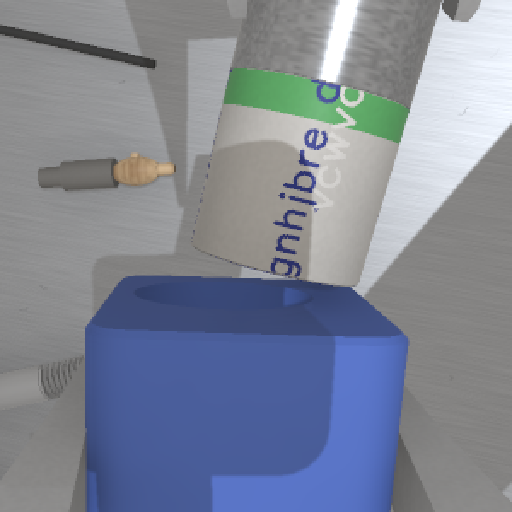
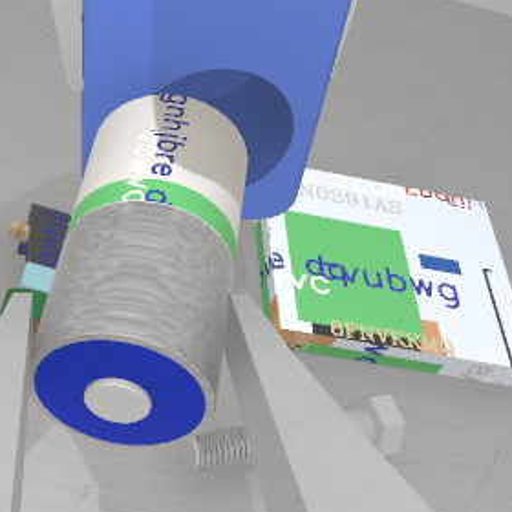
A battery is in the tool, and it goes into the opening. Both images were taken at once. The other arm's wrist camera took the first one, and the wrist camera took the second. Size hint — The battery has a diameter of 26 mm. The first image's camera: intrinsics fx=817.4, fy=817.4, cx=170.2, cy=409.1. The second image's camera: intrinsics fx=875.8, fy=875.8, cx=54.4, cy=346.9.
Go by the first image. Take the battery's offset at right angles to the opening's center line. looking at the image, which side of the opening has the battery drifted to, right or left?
right
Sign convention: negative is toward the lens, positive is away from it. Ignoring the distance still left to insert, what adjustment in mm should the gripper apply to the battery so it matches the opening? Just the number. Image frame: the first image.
-1.3
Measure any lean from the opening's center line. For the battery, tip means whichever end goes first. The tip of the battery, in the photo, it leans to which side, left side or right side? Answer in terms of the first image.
left
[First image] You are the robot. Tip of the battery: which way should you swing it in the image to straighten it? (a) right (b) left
a
